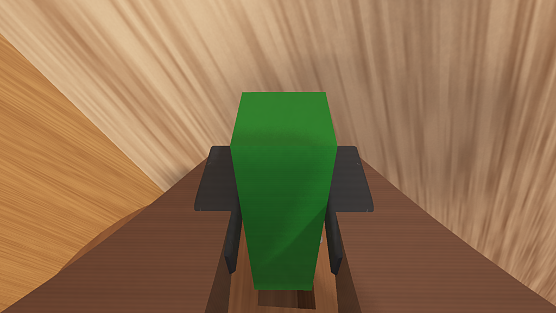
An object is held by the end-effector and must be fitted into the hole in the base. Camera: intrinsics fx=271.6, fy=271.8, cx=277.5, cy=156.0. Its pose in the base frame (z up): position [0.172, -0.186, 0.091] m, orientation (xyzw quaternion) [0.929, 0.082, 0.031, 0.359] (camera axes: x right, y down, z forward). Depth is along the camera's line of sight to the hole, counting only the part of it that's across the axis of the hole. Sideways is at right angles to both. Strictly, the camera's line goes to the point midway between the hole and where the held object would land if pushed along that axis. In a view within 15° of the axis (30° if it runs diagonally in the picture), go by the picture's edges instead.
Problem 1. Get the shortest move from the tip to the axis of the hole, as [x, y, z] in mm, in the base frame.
[3.0, 0.0, 0.6]
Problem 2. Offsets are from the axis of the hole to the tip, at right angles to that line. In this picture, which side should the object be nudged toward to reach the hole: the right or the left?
It should be nudged toward the right.
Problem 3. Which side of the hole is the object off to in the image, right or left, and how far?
Left, 3 mm
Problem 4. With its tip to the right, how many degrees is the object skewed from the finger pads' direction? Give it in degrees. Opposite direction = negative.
0.0
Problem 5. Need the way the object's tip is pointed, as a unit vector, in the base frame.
[0.19, -0.98, 0.00]
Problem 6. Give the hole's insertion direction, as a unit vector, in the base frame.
[0.00, -1.00, 0.00]
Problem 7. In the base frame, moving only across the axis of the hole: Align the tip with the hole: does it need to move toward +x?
Yes
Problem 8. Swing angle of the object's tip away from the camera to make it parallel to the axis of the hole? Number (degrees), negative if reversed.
-4.5
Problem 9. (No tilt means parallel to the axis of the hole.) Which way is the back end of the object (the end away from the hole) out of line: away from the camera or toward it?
Toward it
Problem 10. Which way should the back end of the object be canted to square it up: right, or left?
It should be canted right.
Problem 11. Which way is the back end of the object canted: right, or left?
It's canted left.
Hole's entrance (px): x=286, y=277
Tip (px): x=283, y=262
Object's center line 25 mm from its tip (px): x=283, y=217
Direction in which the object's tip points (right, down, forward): [0.01, 0.74, 0.67]
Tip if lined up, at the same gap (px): x=292, y=265
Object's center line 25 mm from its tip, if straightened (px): x=300, y=217
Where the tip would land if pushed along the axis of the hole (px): x=278, y=275
